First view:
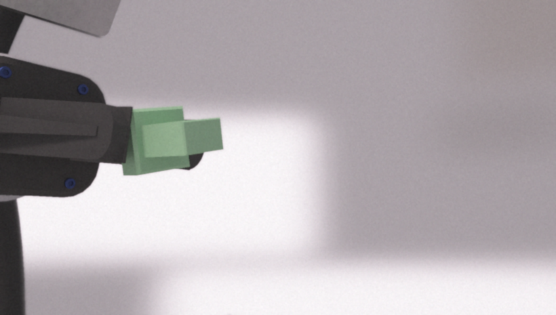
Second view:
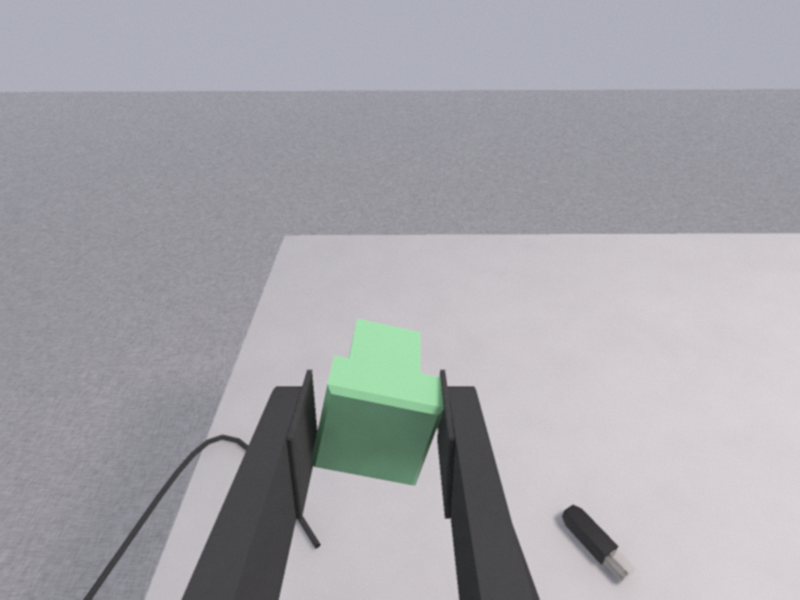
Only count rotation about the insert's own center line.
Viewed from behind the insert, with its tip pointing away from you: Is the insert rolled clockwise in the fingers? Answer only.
yes
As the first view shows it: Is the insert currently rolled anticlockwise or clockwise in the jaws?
anticlockwise
